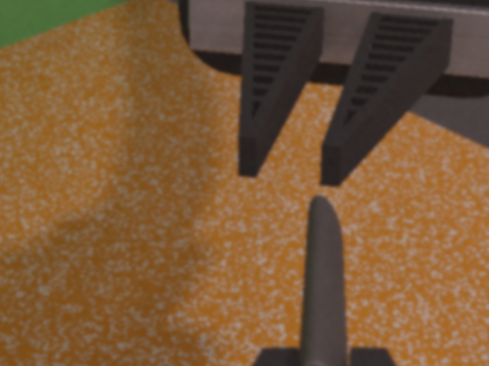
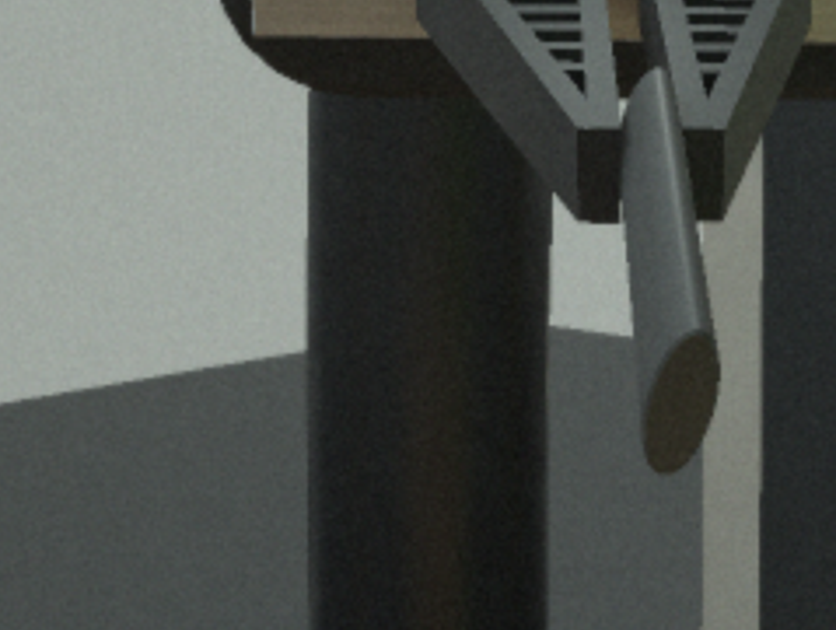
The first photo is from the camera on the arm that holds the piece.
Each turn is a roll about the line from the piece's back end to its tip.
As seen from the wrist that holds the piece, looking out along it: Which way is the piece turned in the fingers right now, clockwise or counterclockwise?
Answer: counterclockwise
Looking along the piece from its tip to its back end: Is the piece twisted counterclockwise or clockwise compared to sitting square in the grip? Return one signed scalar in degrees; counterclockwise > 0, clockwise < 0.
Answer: -11
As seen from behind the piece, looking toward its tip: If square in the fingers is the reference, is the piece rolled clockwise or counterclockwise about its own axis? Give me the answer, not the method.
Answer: counterclockwise
